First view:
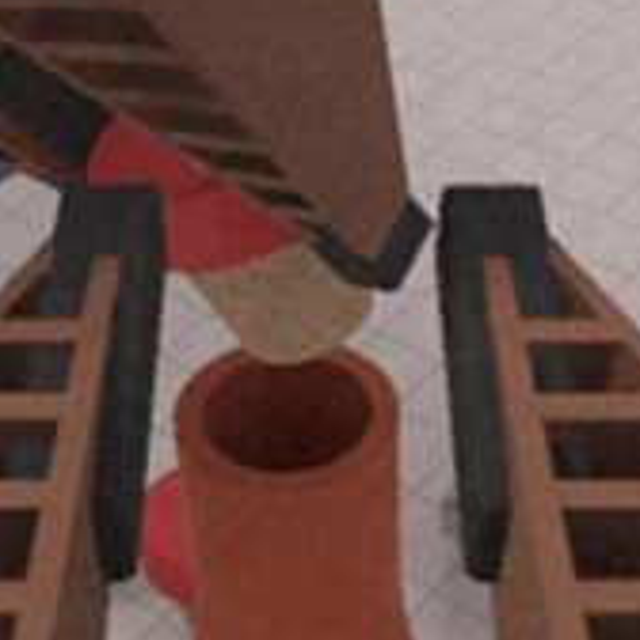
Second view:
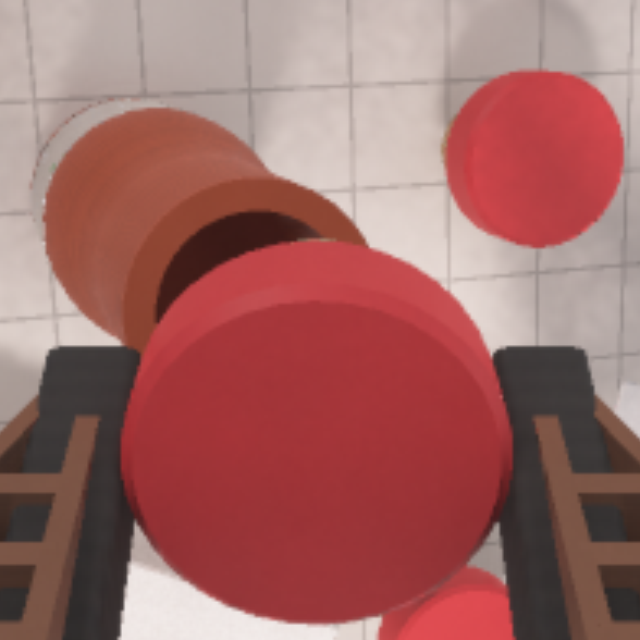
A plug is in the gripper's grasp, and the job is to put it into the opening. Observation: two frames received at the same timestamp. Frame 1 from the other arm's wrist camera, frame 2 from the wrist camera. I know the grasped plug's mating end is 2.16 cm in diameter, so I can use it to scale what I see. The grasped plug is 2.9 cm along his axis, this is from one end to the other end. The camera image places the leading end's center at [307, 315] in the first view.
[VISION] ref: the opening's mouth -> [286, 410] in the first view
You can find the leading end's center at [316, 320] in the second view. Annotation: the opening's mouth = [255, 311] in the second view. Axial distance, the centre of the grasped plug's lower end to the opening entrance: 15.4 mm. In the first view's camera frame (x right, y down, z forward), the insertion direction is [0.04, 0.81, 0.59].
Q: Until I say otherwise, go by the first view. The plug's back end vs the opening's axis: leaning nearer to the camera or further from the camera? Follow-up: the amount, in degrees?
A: Further, 3°
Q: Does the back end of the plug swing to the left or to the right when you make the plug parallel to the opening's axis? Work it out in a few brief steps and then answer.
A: Leading end at [307, 315]
10 mm back along its center line: [276, 251]
If it were straight, that would be at [304, 248]
The difference has a component of 27.7 px to the left
At about 8.68 px/mm, that's 27.7 / 8.68 = 3.2 mm
Its back end leans asin(3.2 / 10) = 19° that way, so its leading end points to the right
Final answer: Right
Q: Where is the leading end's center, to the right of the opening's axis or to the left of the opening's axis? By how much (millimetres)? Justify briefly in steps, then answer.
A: Leading end at [307, 315], opening at [286, 410]
Gap along the axis ≈ 15.4 mm
Pushed straight in, it lands at [312, 410]
Its miss has a component of 26.5 px to the right
Scale that way ≈ 7.95 px/mm
Offset = 26.5 / 7.95 = 3.3 mm
Final answer: Right, 3.3 mm
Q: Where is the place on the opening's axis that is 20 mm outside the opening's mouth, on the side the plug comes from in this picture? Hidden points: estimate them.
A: [277, 286]
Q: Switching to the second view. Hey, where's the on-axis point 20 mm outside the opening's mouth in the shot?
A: [303, 354]
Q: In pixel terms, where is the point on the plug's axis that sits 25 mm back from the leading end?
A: [316, 444]
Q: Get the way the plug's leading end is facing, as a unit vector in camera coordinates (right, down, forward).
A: [0.00, -0.45, 0.89]
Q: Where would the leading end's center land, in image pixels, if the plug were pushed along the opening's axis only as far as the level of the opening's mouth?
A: [278, 290]
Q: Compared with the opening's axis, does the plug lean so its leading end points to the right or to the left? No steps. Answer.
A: Right
